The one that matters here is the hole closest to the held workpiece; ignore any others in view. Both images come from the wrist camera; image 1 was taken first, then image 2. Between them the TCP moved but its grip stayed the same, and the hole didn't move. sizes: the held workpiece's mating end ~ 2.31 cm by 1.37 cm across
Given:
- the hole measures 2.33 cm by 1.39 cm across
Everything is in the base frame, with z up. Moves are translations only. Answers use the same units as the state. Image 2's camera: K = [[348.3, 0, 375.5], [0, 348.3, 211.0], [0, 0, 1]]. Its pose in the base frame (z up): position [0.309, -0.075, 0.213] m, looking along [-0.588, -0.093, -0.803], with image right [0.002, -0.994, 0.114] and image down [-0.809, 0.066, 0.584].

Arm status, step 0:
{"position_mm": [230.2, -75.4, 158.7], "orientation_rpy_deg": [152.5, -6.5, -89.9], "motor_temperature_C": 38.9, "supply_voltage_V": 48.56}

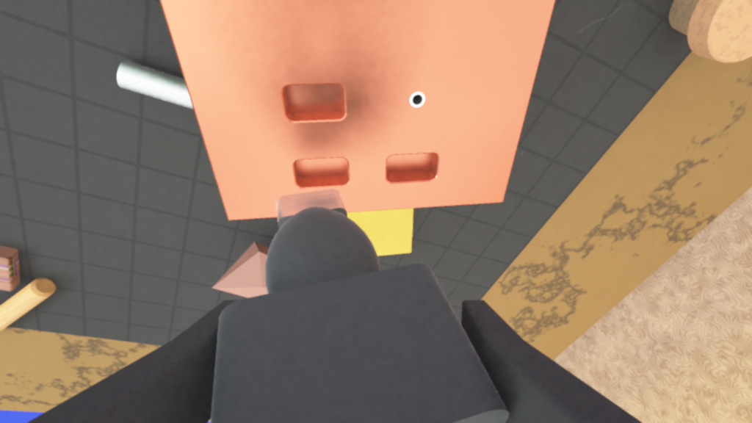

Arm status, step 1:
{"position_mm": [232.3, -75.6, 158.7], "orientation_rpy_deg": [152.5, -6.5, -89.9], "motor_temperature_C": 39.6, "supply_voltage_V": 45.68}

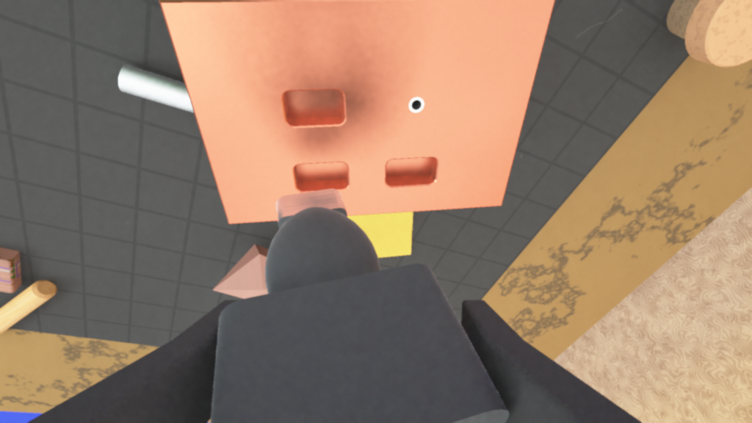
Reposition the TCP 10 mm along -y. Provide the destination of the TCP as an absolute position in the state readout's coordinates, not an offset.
[232.3, -85.6, 158.7]
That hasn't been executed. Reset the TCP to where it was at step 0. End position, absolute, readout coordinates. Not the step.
[230.2, -75.4, 158.7]
